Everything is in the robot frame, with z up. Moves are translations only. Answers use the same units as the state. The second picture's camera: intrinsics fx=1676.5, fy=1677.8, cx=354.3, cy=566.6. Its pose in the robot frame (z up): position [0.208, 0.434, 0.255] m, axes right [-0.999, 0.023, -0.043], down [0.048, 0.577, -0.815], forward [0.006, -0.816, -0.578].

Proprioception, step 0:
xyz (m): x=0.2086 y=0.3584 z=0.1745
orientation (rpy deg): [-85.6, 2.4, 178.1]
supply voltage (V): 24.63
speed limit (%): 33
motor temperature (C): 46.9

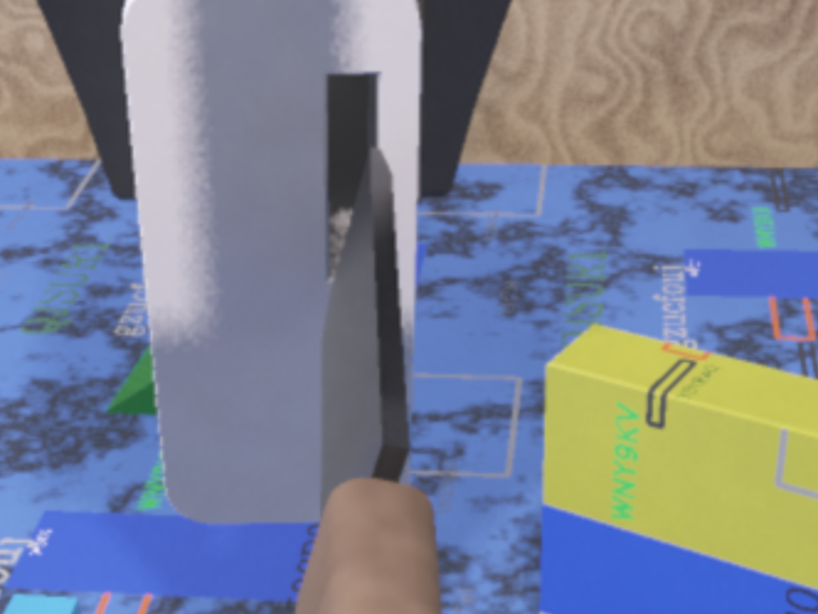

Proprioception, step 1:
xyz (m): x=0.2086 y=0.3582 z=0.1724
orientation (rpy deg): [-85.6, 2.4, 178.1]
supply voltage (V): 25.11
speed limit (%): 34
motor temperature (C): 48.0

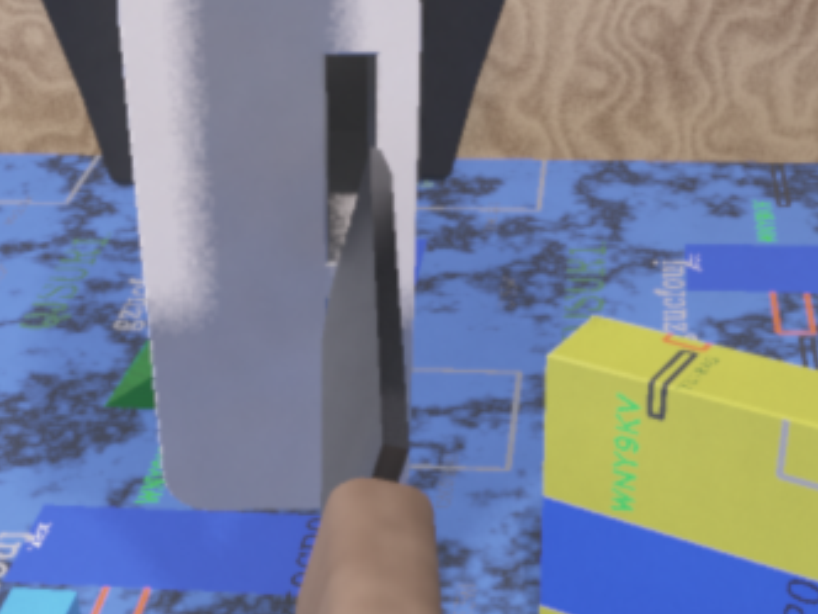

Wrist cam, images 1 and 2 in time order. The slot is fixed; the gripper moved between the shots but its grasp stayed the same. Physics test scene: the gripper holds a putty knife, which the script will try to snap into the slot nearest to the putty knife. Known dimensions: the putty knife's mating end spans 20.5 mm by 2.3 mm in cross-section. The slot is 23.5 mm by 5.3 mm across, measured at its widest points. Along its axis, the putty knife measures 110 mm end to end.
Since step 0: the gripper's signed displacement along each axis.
x=0.0000 y=-0.0002 z=-0.0021
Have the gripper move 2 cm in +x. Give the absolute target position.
x=0.2286 y=0.3582 z=0.1724
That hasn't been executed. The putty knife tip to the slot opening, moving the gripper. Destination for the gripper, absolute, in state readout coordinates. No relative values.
x=0.2086 y=0.3571 z=0.1786
